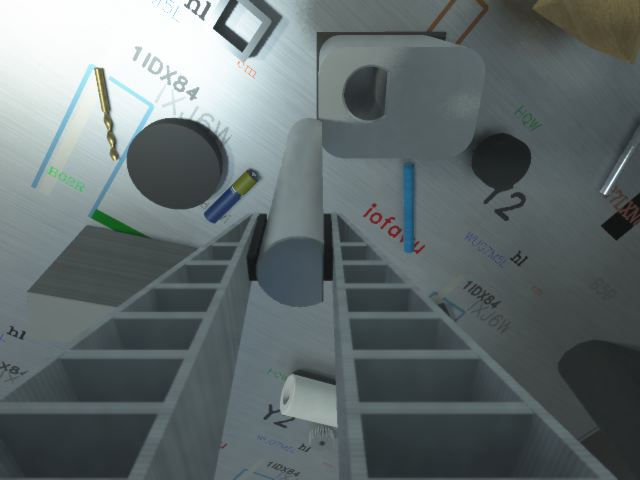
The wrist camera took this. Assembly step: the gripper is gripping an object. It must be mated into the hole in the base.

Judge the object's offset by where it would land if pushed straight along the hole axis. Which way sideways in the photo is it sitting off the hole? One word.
left
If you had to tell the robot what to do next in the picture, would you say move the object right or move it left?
I'd say move it right.
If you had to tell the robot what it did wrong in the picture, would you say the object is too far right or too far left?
I'd say it's too far left.
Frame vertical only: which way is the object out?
Toward the bottom
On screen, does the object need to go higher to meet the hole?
Yes
